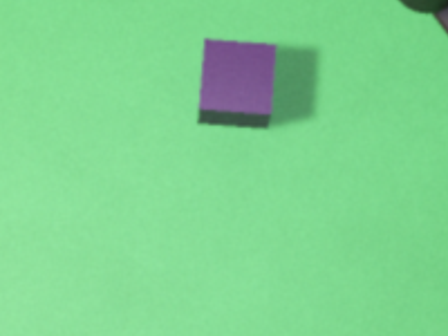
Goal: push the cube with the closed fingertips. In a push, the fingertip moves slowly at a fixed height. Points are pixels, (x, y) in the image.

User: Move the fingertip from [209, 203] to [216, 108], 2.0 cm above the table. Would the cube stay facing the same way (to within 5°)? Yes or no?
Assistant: No
